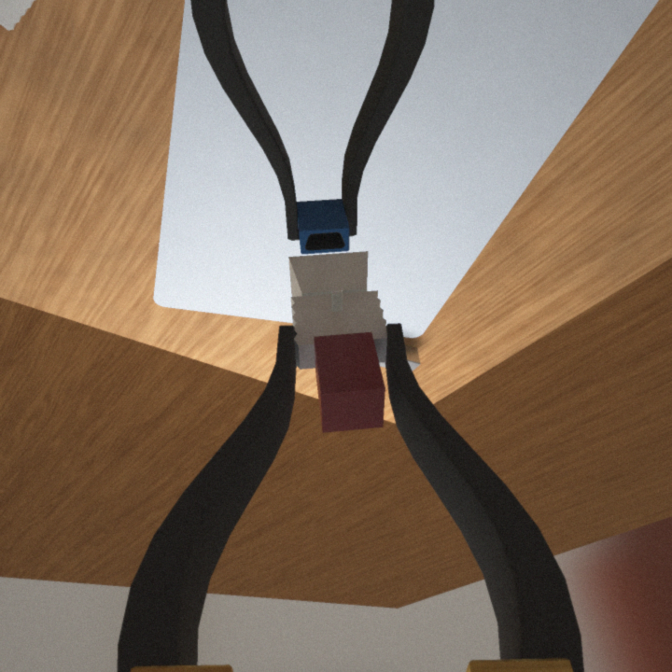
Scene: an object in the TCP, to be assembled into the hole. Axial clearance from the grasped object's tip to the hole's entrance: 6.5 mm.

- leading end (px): (326, 259)
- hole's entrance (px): (325, 241)
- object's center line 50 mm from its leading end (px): (341, 346)
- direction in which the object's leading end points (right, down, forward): [-0.11, -0.64, 0.76]
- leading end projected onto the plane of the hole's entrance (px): (324, 250)
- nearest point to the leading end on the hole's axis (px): (326, 250)

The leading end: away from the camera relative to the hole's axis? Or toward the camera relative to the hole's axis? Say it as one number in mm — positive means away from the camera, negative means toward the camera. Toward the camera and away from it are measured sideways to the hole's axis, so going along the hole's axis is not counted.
4

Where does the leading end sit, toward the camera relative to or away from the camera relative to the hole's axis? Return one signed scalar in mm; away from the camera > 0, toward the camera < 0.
4

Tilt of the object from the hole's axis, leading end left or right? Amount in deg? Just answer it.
0°
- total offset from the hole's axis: 4 mm
